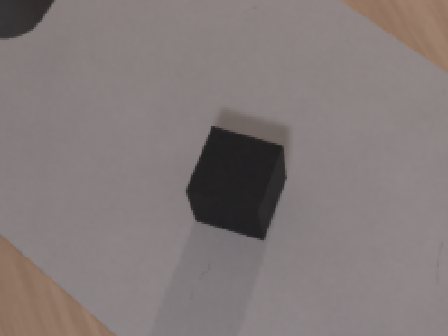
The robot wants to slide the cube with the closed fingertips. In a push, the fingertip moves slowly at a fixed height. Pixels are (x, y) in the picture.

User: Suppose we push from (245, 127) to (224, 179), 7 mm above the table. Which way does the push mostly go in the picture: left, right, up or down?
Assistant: down

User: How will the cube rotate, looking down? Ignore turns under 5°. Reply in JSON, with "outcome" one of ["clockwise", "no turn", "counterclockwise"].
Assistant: {"outcome": "counterclockwise"}
